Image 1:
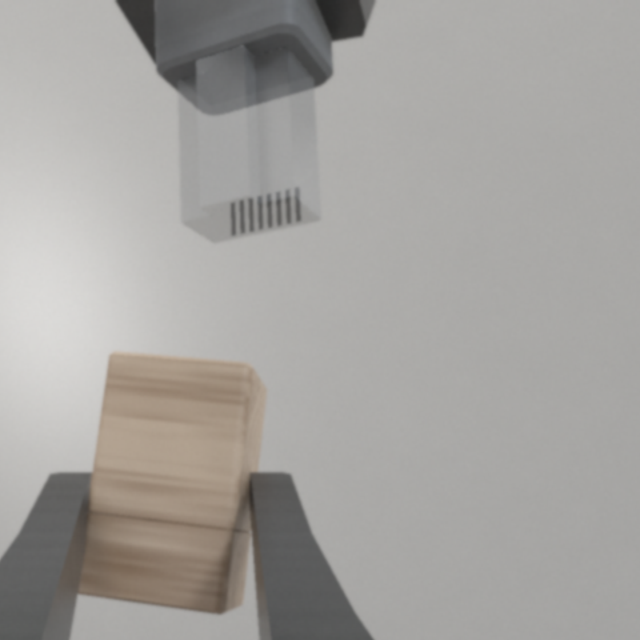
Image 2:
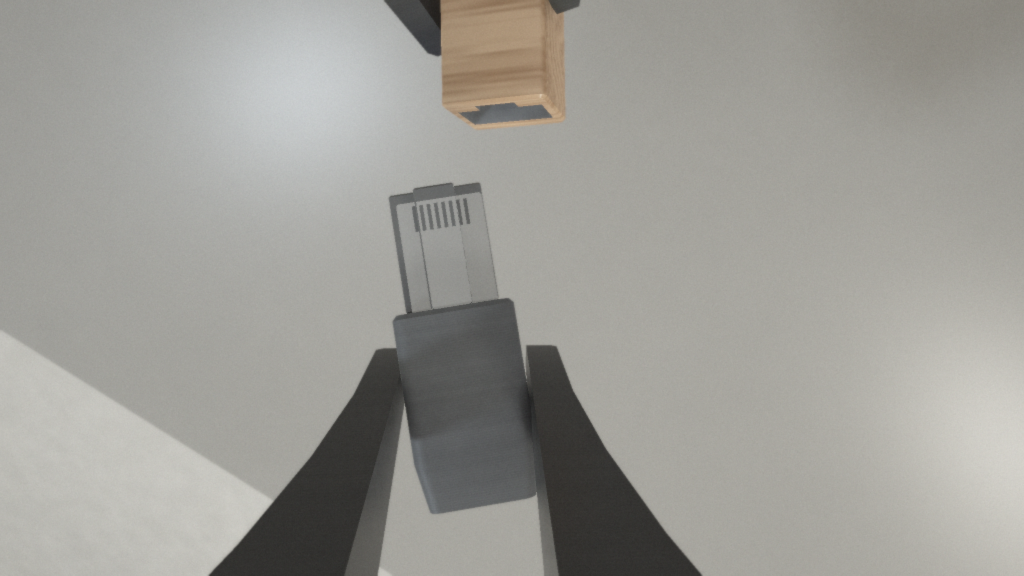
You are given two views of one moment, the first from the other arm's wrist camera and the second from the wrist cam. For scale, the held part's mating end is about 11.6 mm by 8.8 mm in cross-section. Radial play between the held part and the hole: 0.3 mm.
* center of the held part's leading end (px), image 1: (251, 223)
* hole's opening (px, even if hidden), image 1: (192, 369)
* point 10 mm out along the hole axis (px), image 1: (204, 279)
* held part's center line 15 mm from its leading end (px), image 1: (245, 77)
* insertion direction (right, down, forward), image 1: [-0.12, 0.98, -0.16]
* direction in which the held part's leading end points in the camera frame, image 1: [0.03, 0.98, -0.19]
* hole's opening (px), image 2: (506, 115)
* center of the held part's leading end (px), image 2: (436, 193)
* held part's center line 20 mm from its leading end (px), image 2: (460, 346)
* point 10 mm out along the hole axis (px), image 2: (507, 184)
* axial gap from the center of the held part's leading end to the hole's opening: 12.5 mm
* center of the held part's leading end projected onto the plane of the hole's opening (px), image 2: (435, 97)
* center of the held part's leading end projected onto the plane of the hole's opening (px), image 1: (236, 351)

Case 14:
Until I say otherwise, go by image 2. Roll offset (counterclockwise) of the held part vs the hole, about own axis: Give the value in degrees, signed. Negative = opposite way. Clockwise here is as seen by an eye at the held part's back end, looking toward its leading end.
-18.2

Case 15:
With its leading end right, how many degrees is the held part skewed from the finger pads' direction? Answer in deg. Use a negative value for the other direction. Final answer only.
-8.1

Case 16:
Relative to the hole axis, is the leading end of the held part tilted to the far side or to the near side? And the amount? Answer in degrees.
3.0 degrees to the far side

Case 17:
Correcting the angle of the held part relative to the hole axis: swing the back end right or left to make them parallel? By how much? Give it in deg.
8.1 degrees left

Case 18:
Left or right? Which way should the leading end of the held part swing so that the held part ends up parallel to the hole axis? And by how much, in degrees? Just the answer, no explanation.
8.1 degrees right

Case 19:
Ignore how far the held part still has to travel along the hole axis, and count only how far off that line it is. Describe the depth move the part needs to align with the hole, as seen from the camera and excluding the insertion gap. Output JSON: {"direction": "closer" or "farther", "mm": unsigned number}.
{"direction": "farther", "mm": 8.4}

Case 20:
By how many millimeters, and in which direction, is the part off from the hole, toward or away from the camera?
8.4 mm toward the camera

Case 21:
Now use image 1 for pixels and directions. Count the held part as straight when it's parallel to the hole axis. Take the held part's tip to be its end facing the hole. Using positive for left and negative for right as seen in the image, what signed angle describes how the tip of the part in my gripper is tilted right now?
-8.5°
